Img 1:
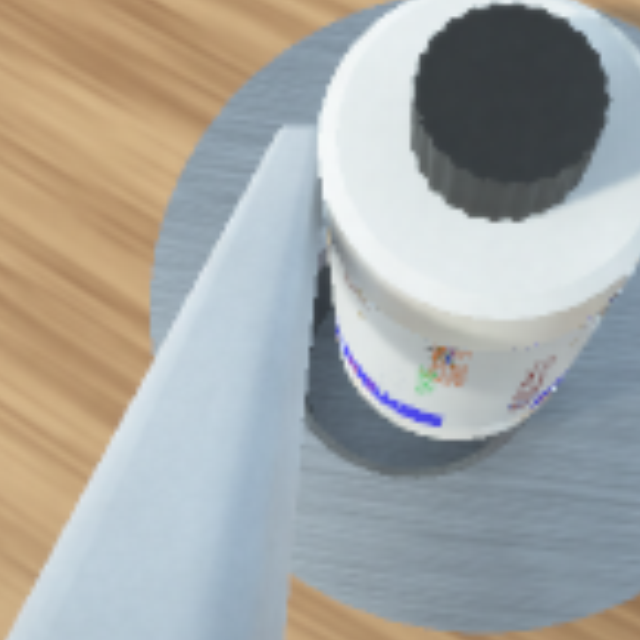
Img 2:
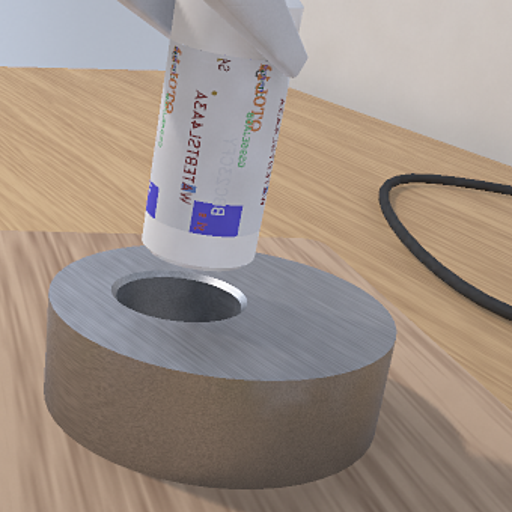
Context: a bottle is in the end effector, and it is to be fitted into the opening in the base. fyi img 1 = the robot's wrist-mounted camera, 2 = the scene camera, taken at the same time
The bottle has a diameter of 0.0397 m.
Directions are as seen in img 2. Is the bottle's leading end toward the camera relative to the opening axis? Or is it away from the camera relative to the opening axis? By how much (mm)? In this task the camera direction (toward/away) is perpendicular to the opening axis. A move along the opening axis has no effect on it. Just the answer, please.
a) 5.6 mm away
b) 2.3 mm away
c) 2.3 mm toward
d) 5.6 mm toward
d
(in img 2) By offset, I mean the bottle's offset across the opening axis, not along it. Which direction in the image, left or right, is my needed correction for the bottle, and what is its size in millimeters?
Left, 4.6 mm
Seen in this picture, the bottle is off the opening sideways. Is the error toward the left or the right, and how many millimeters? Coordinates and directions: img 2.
Toward the right, 4.6 mm
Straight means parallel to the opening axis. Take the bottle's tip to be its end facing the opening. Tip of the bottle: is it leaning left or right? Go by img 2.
Left.
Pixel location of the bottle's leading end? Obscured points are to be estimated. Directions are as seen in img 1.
(455, 325)
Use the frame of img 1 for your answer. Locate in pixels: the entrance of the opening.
(414, 343)
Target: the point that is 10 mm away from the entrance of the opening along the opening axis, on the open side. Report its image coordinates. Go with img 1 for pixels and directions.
(413, 332)
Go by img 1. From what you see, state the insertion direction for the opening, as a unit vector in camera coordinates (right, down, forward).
[0.00, 0.44, 0.90]
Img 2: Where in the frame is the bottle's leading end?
(197, 251)
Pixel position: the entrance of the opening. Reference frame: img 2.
(179, 294)
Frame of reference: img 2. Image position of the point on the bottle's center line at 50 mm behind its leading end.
(221, 108)
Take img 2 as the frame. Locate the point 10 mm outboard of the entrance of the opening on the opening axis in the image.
(182, 268)
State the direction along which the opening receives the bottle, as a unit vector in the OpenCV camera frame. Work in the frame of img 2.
[-0.10, 0.90, 0.43]
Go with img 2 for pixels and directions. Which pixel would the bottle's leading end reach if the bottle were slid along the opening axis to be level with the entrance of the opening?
(191, 301)
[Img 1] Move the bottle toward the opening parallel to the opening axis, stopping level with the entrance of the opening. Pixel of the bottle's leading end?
(453, 347)
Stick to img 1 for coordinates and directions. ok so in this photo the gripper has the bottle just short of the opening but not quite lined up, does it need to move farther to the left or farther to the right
farther to the left
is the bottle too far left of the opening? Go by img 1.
no
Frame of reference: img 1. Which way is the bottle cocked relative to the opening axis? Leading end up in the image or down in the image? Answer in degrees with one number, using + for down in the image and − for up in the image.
1
